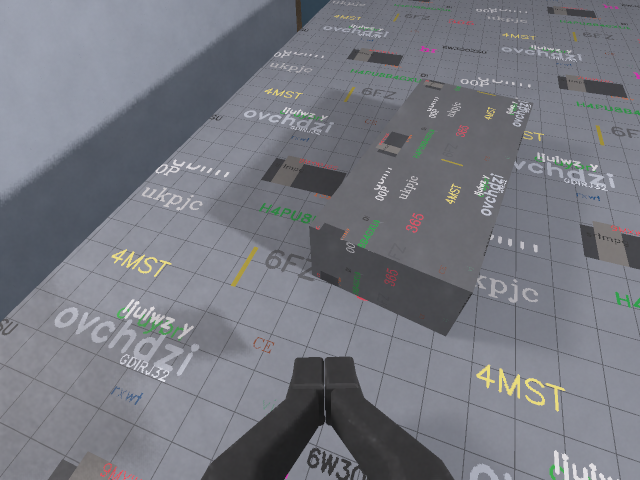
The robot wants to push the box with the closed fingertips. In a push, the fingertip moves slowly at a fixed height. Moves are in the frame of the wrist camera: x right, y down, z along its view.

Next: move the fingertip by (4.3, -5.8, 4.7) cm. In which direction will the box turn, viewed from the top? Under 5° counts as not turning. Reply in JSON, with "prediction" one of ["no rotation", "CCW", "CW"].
{"prediction": "no rotation"}
